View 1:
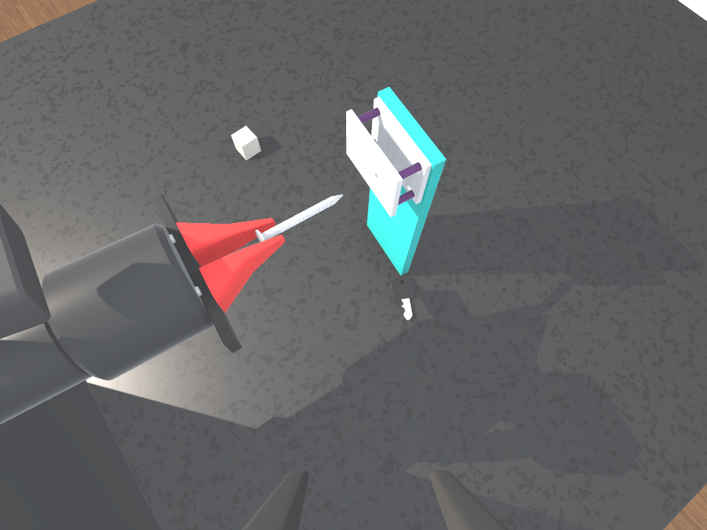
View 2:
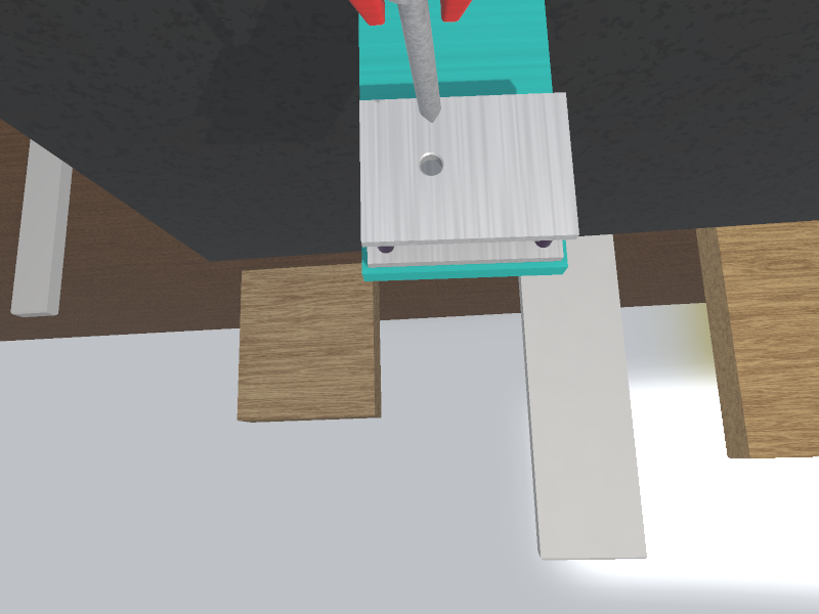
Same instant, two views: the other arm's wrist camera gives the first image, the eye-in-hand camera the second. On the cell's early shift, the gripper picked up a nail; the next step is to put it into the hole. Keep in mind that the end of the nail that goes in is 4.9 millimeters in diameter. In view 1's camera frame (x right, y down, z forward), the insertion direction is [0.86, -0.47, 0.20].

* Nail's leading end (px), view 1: (342, 194)
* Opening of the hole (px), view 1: (377, 178)
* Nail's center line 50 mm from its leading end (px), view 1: (270, 233)
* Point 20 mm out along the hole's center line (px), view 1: (348, 192)
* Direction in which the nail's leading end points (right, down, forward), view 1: [0.81, -0.49, 0.32]
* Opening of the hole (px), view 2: (431, 164)
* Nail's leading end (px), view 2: (432, 121)
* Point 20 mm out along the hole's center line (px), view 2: (431, 127)
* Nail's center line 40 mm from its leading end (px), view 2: (416, 27)
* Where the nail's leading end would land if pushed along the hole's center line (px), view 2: (431, 166)
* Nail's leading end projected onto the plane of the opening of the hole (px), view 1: (377, 177)
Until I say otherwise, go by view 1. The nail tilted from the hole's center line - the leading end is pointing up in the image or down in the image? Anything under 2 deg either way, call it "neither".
neither
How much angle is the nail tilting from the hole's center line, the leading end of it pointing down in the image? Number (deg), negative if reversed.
-1
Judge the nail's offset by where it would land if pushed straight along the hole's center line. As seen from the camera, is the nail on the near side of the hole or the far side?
near
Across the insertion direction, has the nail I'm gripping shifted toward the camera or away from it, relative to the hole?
It has shifted toward the camera.
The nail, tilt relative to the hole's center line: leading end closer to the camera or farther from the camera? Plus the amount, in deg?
Farther, 7 deg
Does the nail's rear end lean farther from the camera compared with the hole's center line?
No
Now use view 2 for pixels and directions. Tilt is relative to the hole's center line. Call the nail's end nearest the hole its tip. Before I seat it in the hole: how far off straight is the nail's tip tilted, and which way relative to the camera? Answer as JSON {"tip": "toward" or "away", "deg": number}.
{"tip": "away", "deg": 6}
